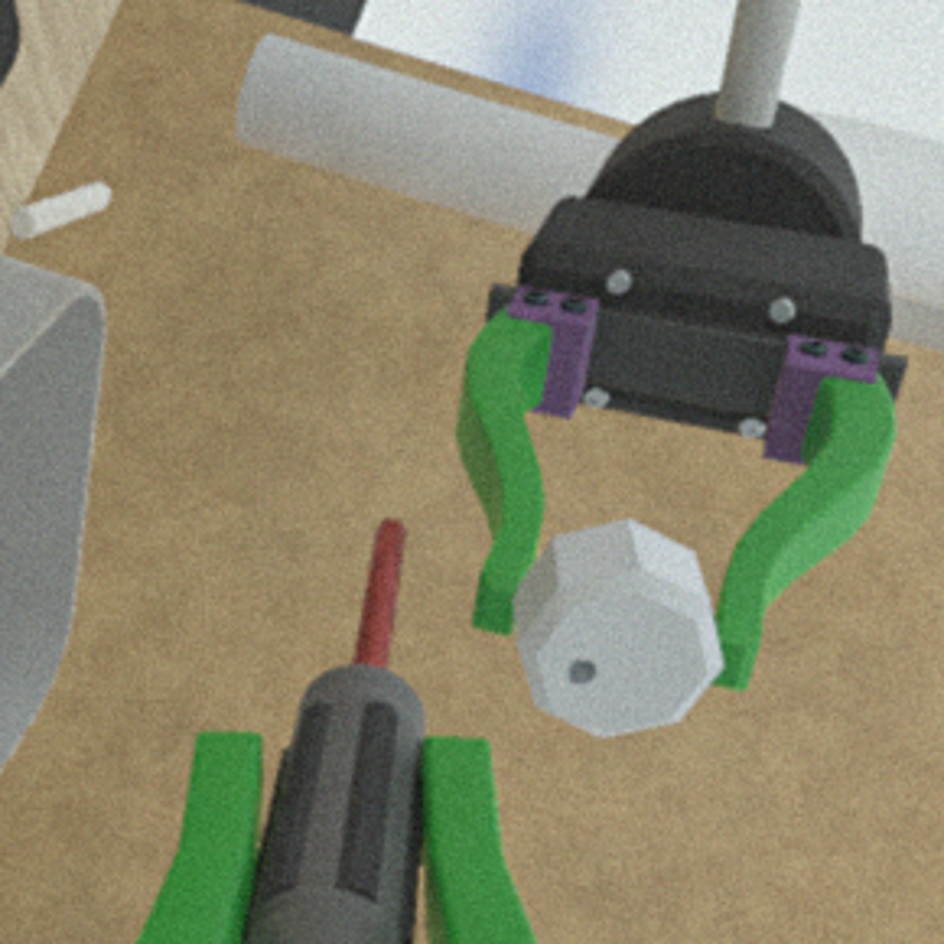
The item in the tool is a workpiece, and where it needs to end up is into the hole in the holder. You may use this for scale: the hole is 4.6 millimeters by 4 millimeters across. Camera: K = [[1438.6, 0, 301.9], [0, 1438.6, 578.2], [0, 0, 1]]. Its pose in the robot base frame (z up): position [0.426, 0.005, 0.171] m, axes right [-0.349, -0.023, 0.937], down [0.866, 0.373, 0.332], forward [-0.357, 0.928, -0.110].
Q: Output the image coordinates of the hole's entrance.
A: (581, 672)

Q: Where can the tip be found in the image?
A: (391, 529)

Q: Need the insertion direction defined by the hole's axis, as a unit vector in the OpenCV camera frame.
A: [0.08, -0.51, 0.86]

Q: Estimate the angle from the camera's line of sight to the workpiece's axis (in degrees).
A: 28

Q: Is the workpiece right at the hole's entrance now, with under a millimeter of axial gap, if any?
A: Yes

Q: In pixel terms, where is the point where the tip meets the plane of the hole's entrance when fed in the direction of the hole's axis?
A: (391, 528)

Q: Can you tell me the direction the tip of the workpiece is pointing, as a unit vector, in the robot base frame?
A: [-0.77, 0.62, -0.14]

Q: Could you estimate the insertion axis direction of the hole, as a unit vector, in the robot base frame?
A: [-0.77, 0.61, -0.19]

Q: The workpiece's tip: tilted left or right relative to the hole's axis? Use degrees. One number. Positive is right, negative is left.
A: 2

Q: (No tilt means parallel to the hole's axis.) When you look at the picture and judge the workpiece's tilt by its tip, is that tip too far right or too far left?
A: The tip is too far right.

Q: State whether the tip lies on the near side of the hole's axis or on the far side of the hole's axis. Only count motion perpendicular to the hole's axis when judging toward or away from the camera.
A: Near side

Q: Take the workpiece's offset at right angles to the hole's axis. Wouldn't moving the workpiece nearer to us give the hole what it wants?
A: No

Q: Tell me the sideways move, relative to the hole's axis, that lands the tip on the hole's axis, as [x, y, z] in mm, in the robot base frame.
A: [4.4, 15.1, 30.8]

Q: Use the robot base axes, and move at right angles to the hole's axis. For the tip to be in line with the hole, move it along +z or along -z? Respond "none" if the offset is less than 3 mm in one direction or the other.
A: +z

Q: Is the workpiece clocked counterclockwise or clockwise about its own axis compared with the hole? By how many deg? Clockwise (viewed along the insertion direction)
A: Unclear from this view: probably between 10° clockwise and 22° counterclockwise. A closer look or another angle would help.

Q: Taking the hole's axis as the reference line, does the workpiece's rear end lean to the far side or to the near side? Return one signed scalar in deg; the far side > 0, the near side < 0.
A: -1

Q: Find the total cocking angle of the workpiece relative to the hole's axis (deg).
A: 3
